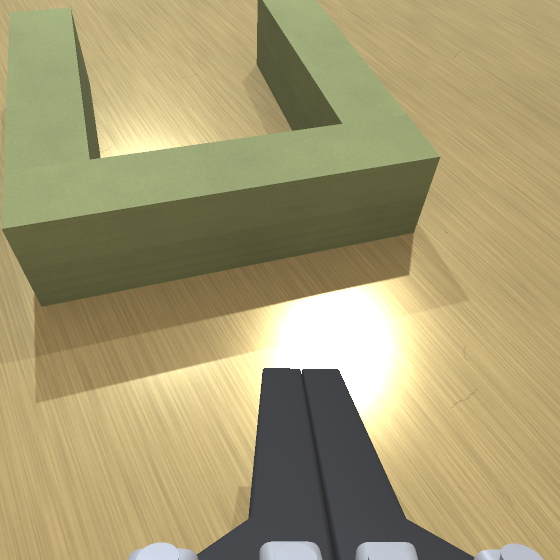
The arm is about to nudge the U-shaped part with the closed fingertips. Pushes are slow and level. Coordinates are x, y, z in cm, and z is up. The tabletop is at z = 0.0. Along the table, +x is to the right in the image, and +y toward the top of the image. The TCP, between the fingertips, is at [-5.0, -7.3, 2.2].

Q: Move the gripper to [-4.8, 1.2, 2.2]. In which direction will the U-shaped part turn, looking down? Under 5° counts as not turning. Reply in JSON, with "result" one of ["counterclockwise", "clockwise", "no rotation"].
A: {"result": "counterclockwise"}
